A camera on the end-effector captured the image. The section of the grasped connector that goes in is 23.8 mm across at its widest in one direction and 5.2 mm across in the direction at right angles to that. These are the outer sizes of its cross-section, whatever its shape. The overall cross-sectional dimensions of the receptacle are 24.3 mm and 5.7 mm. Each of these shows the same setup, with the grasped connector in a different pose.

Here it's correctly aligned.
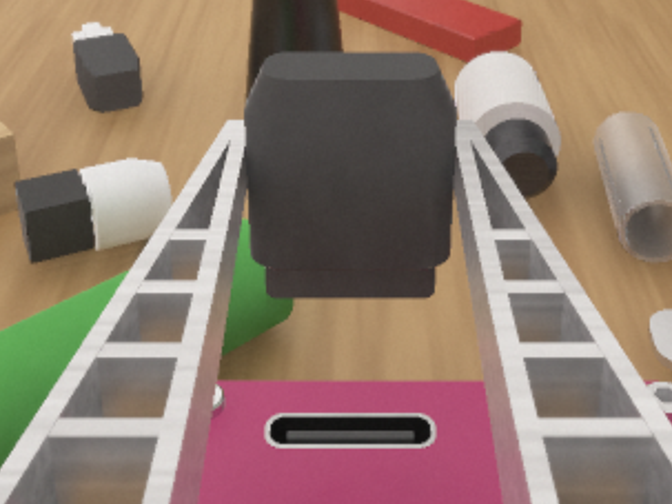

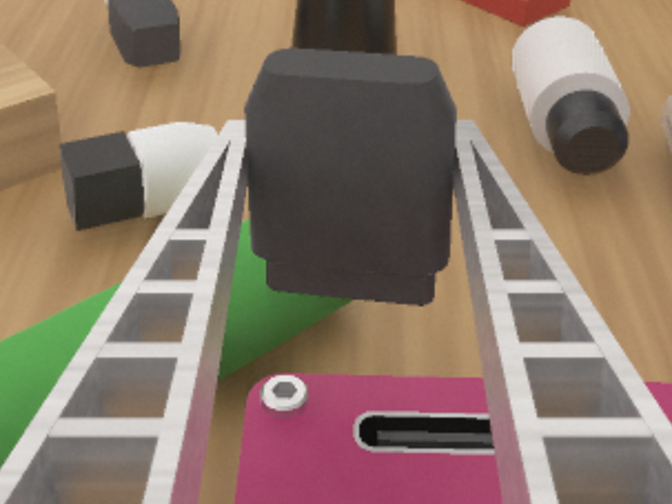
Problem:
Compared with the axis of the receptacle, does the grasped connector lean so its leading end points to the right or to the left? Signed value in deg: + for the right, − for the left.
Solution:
2
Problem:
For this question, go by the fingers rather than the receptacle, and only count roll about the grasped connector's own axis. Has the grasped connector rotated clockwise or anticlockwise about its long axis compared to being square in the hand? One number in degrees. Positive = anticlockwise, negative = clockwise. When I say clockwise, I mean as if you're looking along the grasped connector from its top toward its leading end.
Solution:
-9

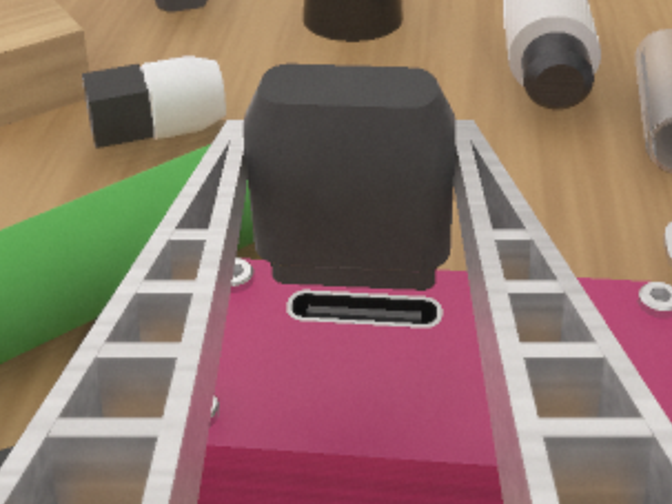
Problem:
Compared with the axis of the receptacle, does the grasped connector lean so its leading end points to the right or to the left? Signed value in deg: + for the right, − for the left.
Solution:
1
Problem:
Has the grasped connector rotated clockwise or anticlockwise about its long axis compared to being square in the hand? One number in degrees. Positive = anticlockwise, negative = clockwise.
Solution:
-5

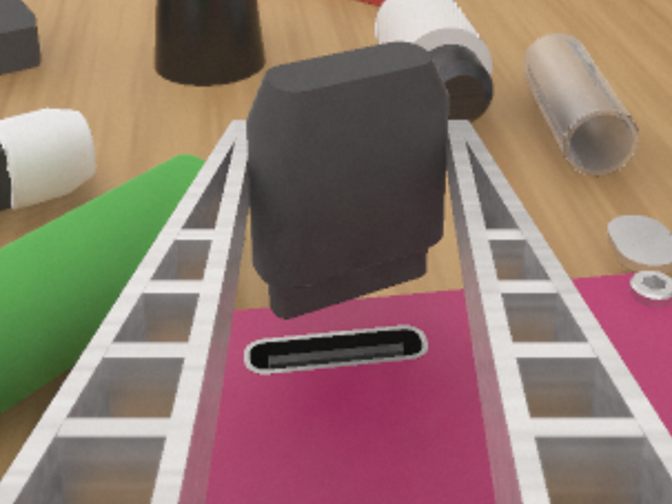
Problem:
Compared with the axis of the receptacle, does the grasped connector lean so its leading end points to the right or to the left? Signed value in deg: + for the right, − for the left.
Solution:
0
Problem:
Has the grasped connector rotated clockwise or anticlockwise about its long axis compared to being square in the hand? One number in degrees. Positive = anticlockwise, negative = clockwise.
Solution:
27

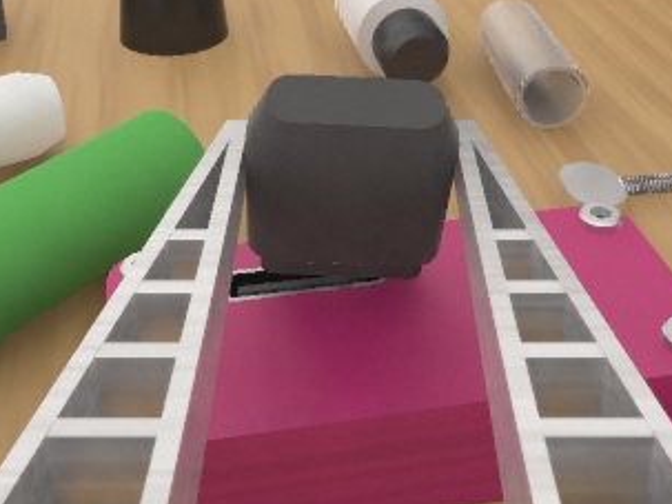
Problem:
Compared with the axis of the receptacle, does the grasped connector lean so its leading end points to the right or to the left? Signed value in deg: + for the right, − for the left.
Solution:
-3
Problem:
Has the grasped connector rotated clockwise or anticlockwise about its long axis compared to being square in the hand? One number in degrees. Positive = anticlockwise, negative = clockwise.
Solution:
-1

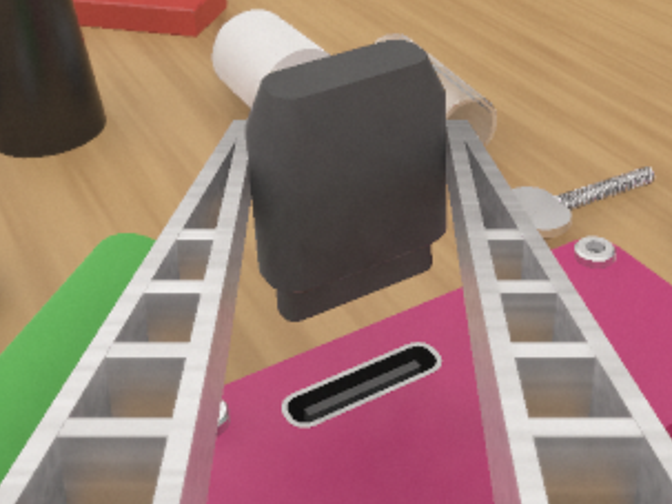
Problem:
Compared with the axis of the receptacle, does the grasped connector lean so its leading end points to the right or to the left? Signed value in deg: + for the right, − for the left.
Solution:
0
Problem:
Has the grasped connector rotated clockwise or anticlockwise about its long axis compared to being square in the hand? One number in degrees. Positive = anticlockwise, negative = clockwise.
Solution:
29

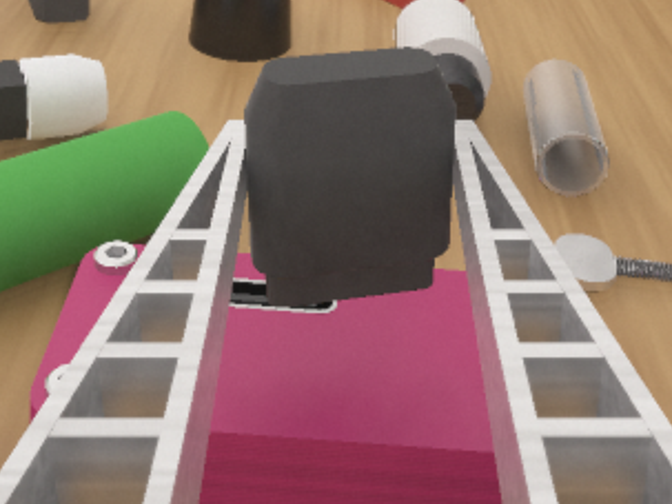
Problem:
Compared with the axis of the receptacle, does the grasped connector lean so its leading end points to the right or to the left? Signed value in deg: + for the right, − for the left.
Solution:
6
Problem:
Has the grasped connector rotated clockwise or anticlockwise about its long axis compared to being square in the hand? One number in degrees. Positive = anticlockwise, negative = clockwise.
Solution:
12

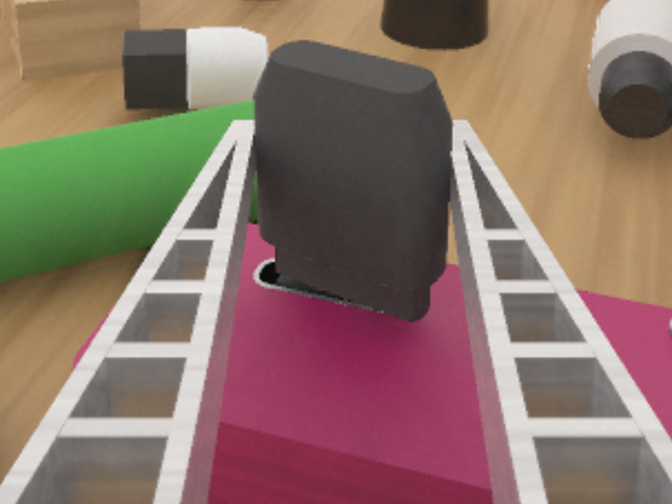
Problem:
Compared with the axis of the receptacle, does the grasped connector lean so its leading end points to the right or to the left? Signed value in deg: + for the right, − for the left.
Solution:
2
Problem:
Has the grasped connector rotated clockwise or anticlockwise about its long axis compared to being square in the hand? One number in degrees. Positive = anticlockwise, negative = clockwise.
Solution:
-30
